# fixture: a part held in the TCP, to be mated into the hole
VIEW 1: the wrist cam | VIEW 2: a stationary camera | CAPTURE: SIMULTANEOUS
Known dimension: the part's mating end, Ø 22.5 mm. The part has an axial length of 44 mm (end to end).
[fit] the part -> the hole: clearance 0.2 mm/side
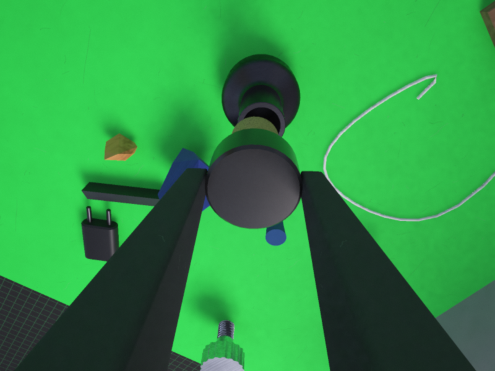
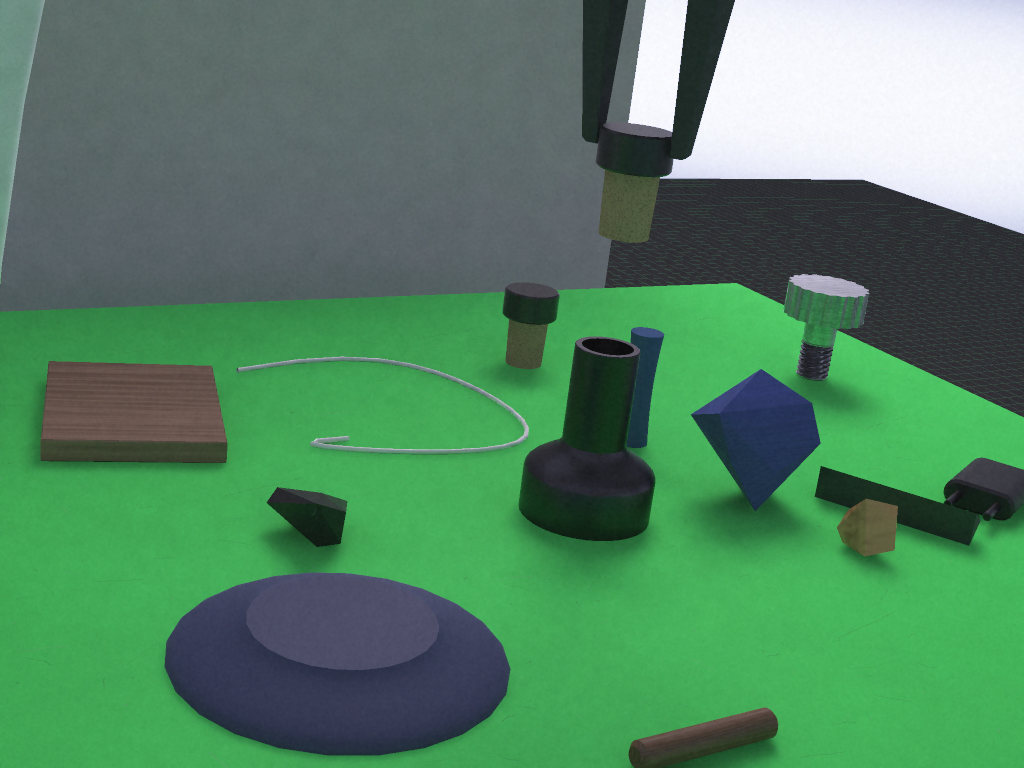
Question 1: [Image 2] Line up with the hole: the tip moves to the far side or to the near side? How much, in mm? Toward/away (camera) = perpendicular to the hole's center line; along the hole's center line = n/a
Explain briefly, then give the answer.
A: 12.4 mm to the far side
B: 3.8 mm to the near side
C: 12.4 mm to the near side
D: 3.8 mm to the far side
Image 2: tip at (623, 235), hole at (608, 346)
Image 1: tip at (254, 139), hole at (261, 126)
Let g be the gap along the axis, d the offset away from image 2's camera, and s the offset to the right in image 2
s ≈ -0.4 mm
In image 2 it looks 46.3 mm out along the axis: 0.96 g + 0.29 d = 46.3
In image 1 it looks 5.8 mm out along the axis: 0.33 g + 0.91 d + 0.26 s = 5.8
Solving: g = 52.0 mm, d = -12.4 mm
Answer: A

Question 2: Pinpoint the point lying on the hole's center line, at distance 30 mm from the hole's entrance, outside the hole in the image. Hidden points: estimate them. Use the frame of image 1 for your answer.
(261, 145)

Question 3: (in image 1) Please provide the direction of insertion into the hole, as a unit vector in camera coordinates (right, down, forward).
[0.03, -0.49, 0.87]

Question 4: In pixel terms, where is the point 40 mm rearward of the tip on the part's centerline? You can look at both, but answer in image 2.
(637, 140)

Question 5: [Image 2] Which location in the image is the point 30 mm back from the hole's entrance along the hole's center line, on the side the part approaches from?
(617, 280)

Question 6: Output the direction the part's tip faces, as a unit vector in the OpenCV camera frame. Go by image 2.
[-0.12, 0.94, 0.33]

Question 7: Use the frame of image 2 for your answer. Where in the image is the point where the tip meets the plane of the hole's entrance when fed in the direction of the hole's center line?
(605, 354)

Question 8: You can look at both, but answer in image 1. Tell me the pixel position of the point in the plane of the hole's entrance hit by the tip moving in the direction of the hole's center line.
(255, 106)
